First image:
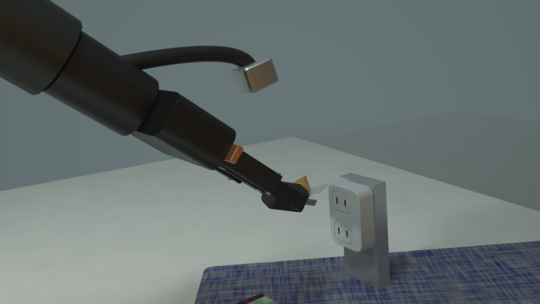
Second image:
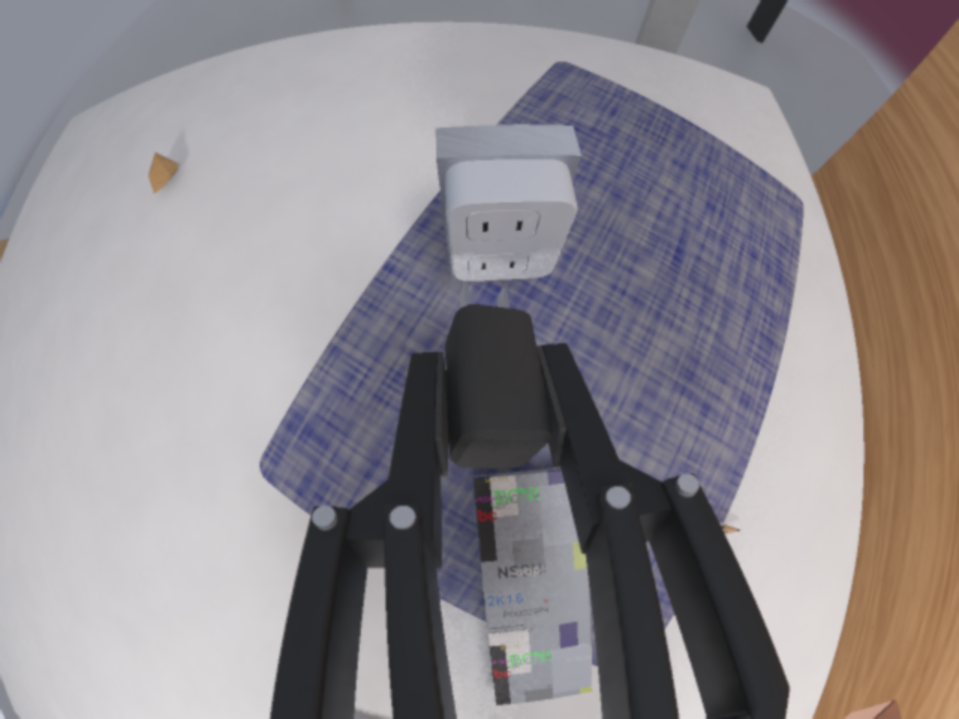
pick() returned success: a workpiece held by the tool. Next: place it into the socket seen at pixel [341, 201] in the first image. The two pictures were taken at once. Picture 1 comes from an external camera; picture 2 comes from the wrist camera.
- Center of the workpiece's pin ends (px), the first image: (312,199)
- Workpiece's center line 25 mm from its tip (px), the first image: (293,197)
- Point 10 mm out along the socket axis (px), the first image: (333,204)
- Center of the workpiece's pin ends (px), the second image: (482,291)
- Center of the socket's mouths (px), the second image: (502,226)
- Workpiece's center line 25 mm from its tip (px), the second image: (489,355)
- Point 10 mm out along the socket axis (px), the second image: (504,249)
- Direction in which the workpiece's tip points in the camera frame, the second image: [-0.08, -0.82, 0.57]
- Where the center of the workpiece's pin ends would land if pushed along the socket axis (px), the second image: (477,216)
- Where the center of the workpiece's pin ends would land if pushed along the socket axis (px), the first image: (334,193)
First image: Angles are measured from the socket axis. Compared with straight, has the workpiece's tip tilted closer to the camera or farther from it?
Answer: Farther from the camera.
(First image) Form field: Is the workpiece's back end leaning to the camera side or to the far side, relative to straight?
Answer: The back end leans 9° to the camera side.
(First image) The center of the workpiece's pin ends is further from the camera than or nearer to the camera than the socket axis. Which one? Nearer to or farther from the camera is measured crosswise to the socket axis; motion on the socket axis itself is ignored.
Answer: Further
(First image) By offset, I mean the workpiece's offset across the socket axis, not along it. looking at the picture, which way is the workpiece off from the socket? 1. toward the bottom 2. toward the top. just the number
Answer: 2
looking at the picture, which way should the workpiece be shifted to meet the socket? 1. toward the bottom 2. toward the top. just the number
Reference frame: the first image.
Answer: 1
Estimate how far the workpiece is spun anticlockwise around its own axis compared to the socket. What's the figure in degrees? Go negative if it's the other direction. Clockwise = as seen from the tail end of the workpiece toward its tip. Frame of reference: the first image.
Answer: -16
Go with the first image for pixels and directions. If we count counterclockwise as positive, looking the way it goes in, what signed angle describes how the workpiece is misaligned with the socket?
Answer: -16°
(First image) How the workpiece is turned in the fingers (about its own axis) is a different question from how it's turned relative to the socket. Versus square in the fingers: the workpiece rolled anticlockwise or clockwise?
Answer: Clockwise
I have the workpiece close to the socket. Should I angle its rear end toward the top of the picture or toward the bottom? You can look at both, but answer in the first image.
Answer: Bottom
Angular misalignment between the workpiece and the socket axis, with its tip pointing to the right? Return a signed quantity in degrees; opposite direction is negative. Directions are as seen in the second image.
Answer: -2
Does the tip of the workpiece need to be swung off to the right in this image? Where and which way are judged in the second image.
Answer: Yes.
